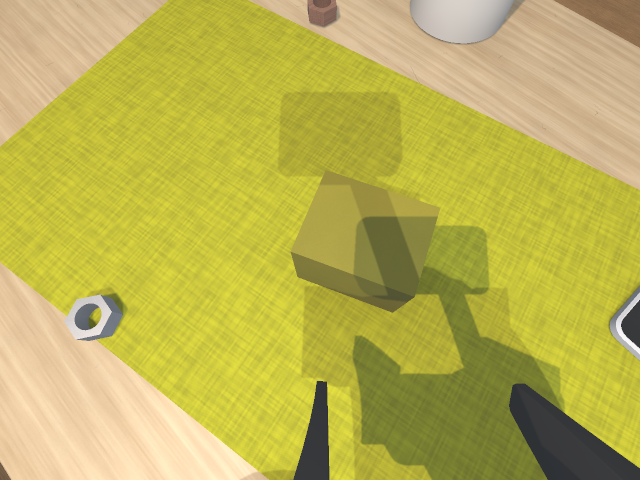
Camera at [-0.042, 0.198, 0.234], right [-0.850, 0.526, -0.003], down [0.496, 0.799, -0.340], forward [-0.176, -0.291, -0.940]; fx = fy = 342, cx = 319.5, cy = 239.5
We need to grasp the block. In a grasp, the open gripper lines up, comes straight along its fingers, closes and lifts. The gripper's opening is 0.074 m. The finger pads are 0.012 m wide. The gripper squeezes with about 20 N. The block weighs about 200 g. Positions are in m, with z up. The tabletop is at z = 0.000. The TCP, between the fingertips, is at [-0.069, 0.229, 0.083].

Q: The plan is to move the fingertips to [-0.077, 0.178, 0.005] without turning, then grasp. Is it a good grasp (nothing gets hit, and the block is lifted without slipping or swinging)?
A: No

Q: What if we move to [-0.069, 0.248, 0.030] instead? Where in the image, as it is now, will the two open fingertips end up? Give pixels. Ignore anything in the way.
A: [344, 418] and [484, 420]

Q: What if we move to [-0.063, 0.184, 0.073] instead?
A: [264, 310] and [423, 311]

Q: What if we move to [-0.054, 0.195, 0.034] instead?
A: [269, 346] and [402, 348]

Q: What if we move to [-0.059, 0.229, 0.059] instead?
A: [307, 401] and [467, 403]

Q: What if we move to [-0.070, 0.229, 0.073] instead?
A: [328, 390] and [500, 392]

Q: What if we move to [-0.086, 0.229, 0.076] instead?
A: [358, 370] and [530, 372]
